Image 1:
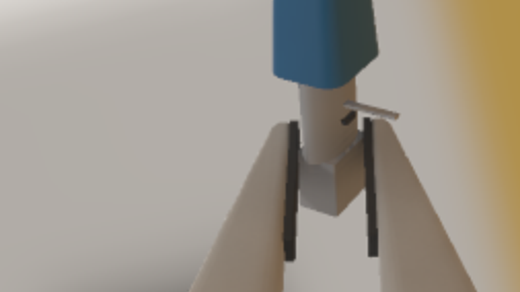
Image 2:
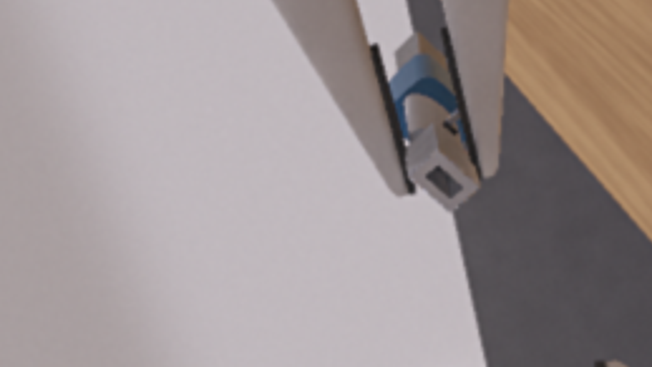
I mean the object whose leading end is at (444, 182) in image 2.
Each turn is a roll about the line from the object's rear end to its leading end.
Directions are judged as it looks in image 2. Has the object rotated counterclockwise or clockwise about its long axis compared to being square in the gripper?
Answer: Counterclockwise
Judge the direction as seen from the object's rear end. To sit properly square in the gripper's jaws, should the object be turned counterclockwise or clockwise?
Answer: Counterclockwise
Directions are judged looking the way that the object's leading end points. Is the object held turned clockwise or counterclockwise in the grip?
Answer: Clockwise
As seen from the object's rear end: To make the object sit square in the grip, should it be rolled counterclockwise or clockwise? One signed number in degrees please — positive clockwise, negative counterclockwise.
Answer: -31
